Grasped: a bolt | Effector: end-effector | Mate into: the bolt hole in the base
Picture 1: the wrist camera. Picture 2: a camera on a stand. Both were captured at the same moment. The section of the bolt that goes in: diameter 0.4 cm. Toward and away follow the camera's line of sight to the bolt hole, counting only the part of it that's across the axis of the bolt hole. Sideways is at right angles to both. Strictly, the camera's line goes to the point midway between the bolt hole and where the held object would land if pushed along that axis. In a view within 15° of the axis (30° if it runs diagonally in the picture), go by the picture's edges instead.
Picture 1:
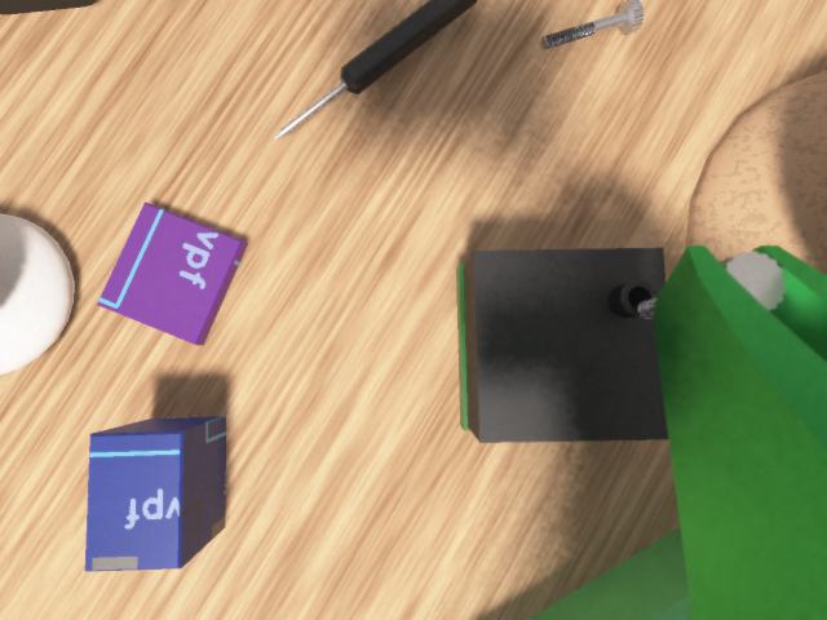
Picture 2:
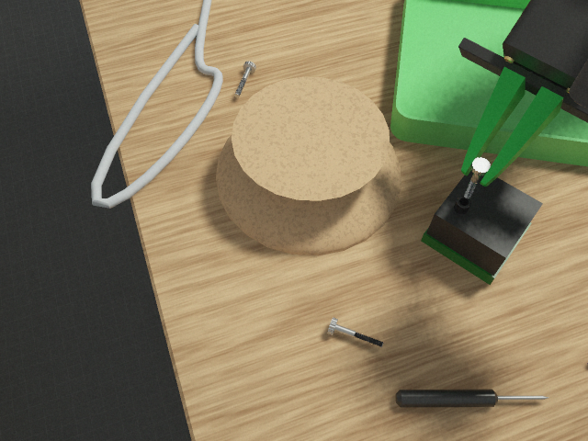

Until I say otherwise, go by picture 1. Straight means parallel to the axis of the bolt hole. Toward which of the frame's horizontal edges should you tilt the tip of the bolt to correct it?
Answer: Toward the top edge

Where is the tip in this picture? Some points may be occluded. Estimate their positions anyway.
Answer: (646, 310)

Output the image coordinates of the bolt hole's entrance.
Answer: (639, 297)

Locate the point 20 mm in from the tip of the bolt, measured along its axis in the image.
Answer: (706, 294)

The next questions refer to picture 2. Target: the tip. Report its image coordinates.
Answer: (467, 195)

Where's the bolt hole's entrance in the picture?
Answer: (464, 201)

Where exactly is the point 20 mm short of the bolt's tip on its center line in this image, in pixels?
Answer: (476, 176)

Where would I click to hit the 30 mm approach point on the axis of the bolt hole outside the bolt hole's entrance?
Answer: (478, 170)

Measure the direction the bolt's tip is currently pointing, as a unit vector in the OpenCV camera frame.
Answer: [0.02, 0.49, 0.87]

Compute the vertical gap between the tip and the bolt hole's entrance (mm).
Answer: 2

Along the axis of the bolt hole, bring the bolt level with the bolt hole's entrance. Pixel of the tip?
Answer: (466, 197)

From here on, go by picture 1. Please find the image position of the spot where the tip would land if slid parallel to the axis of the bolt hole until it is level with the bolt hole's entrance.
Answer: (641, 311)

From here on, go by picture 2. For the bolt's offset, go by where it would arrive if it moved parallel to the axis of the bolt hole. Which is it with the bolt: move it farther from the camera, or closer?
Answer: Move it closer to the camera, 3 mm.

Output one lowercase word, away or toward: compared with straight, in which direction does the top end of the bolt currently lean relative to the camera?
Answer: toward

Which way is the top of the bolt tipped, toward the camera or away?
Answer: toward
